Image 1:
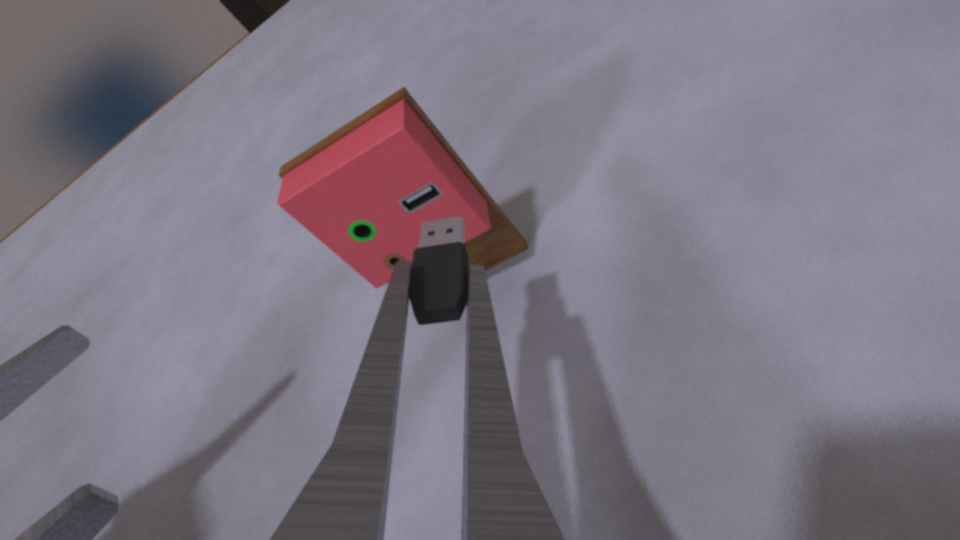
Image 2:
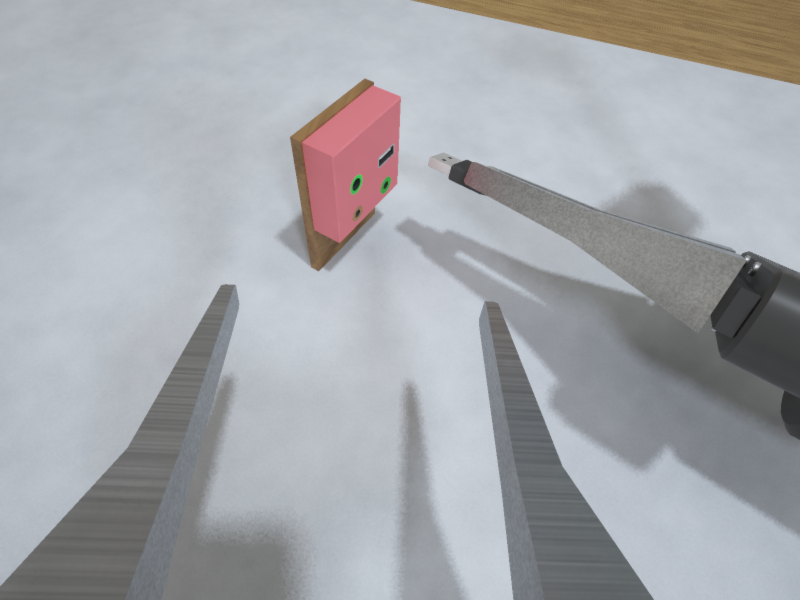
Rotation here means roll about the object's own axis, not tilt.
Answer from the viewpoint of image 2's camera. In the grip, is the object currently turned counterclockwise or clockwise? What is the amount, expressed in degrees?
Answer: 17 deg counterclockwise
